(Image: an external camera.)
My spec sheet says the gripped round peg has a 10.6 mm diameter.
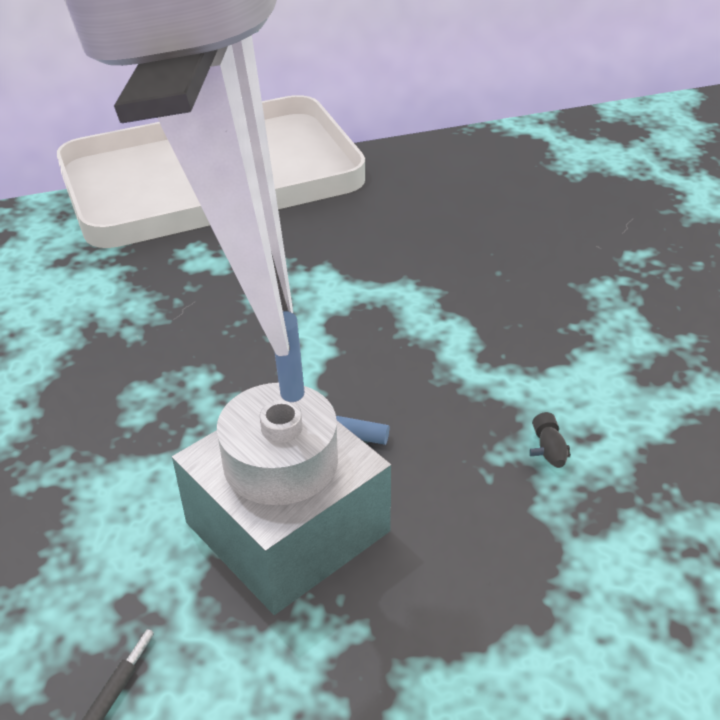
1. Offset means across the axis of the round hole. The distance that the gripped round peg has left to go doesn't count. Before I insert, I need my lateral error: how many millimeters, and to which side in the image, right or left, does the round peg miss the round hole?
6 mm, right
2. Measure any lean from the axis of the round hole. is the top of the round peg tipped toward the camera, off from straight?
yes
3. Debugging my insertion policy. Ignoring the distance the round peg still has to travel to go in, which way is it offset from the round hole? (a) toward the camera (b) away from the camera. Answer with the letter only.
a
